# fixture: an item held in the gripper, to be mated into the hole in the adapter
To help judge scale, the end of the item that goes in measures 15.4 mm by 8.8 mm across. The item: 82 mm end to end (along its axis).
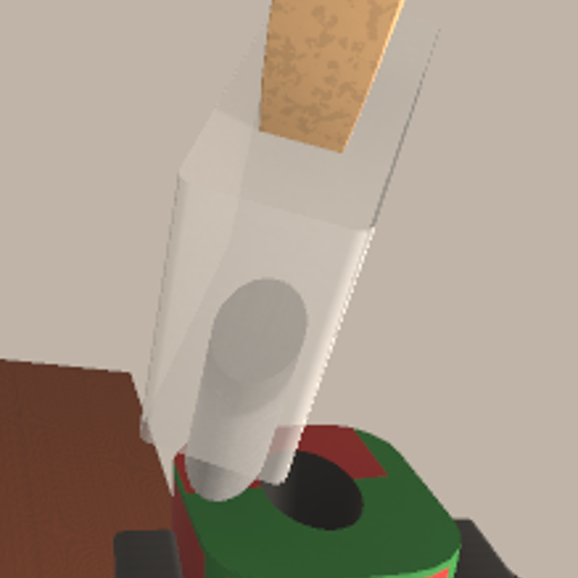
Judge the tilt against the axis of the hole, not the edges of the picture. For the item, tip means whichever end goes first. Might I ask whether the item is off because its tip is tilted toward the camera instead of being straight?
No

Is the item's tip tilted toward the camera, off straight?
No.

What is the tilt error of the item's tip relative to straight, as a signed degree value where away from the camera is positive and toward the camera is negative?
+20°

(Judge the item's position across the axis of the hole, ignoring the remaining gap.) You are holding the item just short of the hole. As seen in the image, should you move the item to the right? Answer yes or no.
Yes

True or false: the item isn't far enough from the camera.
True

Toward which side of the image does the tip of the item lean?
Left

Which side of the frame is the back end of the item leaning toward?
Right

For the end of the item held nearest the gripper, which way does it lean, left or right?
right

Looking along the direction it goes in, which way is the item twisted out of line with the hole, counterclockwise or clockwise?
It's twisted 28° clockwise out of line.
